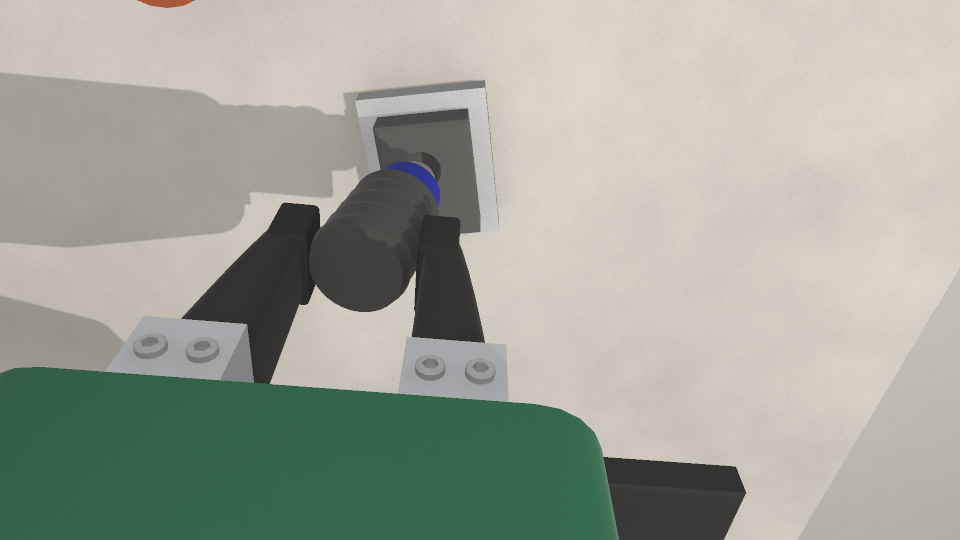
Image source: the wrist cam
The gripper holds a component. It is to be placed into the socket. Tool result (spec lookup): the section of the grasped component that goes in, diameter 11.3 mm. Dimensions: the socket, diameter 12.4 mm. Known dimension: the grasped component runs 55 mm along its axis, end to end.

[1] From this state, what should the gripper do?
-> Swing the component's rear end 10° right, pivoting on its tip. Move the component 0.7 mm right and 1.7 mm farther from the camera. Then slide it straight in.

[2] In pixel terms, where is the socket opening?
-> (421, 170)

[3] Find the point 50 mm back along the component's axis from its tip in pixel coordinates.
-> (362, 261)

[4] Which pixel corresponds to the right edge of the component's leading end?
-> (434, 183)

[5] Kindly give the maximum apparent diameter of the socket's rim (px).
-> 40 px

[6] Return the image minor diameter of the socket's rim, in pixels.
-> 37 px

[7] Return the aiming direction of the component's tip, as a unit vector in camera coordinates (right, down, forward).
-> [0.18, -0.50, 0.85]

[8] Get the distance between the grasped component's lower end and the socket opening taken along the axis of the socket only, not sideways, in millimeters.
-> 10.1 mm

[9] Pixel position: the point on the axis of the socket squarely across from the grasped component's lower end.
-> (418, 184)

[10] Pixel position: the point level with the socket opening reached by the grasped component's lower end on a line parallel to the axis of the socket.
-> (419, 165)

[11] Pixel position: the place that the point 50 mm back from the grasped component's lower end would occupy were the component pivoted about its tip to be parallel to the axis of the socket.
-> (398, 266)
